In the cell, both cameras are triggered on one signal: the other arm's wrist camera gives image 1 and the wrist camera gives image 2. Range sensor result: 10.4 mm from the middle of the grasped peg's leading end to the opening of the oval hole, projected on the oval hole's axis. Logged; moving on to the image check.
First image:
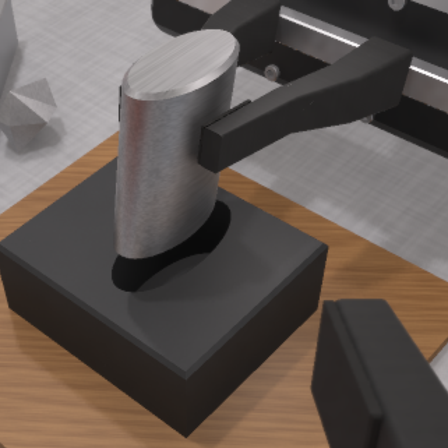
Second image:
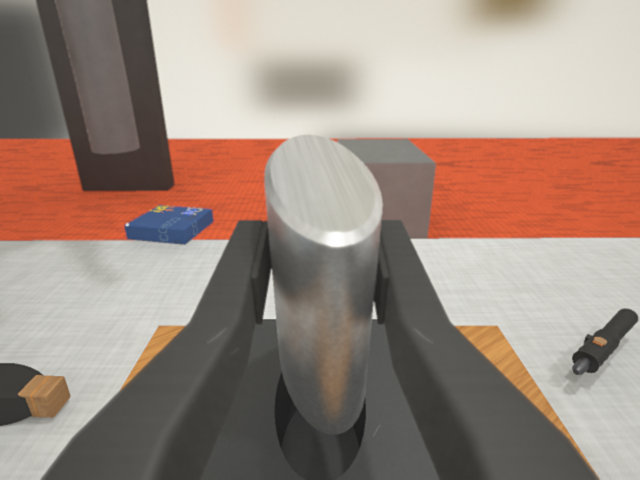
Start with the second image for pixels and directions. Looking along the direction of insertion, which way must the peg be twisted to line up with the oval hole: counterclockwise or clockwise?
clockwise
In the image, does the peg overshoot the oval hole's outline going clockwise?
No.
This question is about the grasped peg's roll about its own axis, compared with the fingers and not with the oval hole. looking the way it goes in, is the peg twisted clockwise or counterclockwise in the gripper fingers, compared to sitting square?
counterclockwise
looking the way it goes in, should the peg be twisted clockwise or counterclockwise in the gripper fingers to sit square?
clockwise
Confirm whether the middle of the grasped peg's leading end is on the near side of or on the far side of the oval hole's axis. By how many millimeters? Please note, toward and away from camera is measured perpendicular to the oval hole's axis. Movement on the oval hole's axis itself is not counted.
2.6 mm to the far side
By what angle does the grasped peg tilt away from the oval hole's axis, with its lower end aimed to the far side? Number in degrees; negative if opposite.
+9.5
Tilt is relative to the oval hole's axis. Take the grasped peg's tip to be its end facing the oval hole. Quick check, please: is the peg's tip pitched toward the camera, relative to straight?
No
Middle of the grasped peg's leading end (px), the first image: [165, 221]
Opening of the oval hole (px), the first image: [172, 243]
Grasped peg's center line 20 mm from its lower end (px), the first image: [172, 156]
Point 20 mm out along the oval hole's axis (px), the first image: [171, 188]
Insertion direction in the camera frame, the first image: [0.06, 0.63, 0.78]
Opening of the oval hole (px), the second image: [320, 395]
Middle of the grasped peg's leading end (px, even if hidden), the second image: [320, 353]
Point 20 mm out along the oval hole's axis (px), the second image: [320, 326]
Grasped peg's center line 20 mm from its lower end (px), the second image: [319, 287]
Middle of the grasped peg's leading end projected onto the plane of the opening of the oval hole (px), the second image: [320, 387]
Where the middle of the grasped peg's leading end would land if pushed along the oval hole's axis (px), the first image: [166, 248]
